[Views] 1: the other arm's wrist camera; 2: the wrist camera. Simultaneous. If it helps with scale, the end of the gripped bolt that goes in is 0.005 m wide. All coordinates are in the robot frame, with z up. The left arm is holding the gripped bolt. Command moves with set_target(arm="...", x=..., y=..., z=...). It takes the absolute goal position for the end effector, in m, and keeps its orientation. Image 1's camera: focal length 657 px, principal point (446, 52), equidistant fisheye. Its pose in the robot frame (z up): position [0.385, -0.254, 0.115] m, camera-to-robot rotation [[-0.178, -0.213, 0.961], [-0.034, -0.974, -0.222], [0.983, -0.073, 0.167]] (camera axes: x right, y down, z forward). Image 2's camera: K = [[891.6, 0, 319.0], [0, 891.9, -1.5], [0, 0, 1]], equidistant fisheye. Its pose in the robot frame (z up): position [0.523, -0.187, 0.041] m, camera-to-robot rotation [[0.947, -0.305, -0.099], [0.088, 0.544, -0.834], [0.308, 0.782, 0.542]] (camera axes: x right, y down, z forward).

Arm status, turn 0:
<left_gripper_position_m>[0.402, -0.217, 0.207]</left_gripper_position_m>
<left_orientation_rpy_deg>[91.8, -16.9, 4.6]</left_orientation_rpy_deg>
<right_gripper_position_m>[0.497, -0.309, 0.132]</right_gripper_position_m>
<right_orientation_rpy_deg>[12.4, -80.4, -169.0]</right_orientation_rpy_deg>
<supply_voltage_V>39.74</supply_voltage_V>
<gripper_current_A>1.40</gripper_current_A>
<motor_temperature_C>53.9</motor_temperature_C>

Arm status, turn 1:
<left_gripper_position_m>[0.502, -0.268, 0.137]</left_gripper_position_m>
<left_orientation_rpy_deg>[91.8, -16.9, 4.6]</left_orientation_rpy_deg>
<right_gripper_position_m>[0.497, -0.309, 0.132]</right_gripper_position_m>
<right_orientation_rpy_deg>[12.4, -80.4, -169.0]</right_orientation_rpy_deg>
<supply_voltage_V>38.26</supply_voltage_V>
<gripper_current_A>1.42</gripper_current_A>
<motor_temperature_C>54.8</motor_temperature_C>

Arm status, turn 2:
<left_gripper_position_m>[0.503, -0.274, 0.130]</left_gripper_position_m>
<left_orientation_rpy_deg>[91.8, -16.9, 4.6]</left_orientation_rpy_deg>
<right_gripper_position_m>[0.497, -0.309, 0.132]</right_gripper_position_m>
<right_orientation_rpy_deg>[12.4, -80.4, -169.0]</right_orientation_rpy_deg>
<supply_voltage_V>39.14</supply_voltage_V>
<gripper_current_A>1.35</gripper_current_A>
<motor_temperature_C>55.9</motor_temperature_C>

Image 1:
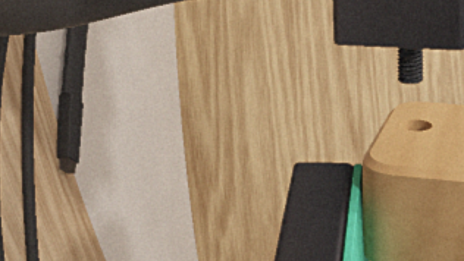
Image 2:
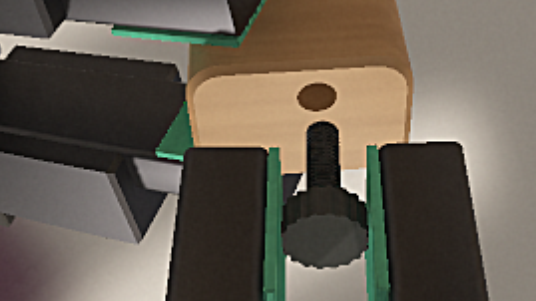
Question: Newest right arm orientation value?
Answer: [12.4, -80.4, -169.0]
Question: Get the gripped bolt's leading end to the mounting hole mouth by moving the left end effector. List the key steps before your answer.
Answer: Now at [0.503, -0.274, 0.130]
Move by [0.000, -0.009, 0.001]
x: 0.503 + 0.000 = 0.503
y: -0.274 - 0.009 = -0.283
z: 0.130 + 0.001 = 0.131
So: set_target(arm="left", x=0.503, y=-0.283, z=0.131)
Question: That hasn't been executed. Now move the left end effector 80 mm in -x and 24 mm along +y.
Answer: set_target(arm="left", x=0.423, y=-0.250, z=0.130)
